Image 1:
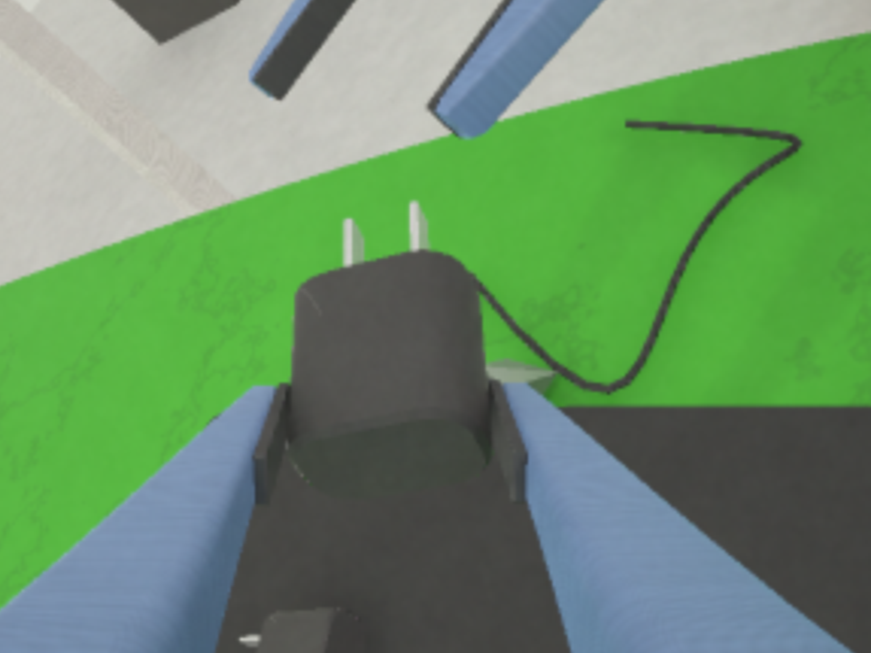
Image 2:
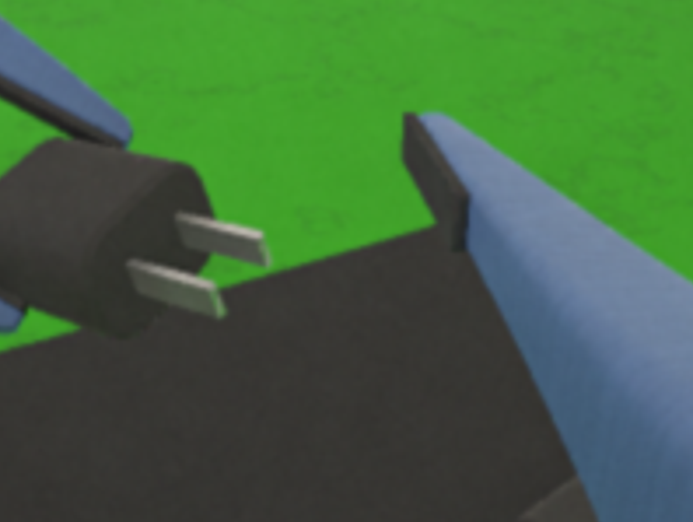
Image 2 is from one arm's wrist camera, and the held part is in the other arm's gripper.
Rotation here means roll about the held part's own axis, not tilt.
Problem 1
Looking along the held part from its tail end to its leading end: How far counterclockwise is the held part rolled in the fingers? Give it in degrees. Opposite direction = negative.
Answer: 19
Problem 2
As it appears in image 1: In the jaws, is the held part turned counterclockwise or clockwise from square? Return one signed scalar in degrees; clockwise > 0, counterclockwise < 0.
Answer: -19
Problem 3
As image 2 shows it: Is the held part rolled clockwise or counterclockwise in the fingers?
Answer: clockwise
